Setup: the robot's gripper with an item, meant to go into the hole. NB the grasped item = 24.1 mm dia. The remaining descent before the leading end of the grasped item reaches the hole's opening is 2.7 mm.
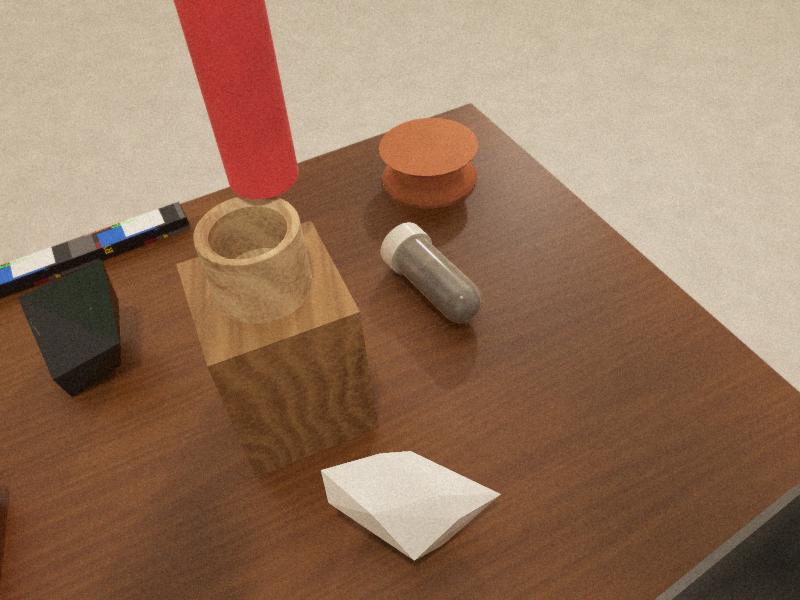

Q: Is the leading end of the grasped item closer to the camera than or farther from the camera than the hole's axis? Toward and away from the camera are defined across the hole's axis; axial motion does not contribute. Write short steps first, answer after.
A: Bottom at [263, 175], hole at [246, 227]
Gap along the axis ≈ 2.7 mm
Pushed straight in, it lands at [265, 181]
Its miss has a component of 39.7 px farther from the camera
Scale that way ≈ 1.85 px/mm
Offset = 39.7 / 1.85 = 21.5 mm
Answer: farther
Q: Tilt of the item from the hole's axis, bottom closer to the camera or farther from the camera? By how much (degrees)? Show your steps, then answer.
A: Bottom at [263, 175]
50 mm back along its center line: [229, 40]
If it were straight, that would be at [228, 36]
The difference has a component of 3.9 px closer to the camera
At about 1.6 px/mm, that's 3.9 / 1.6 = 2.4 mm
Its top leans asin(2.4 / 50) = 3° that way, so its bottom points farther from the camera
Answer: 3° farther
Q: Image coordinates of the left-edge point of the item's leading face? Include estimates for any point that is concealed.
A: [228, 183]
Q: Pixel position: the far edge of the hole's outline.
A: [240, 203]
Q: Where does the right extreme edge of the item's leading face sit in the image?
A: [297, 167]
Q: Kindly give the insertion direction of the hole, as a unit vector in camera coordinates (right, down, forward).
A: [0.06, 0.68, 0.73]
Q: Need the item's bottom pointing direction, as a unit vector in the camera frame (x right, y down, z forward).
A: [0.05, 0.64, 0.76]
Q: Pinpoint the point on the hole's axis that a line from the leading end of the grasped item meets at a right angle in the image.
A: [244, 221]
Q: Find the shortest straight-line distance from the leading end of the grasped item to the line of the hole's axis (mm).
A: 23.6
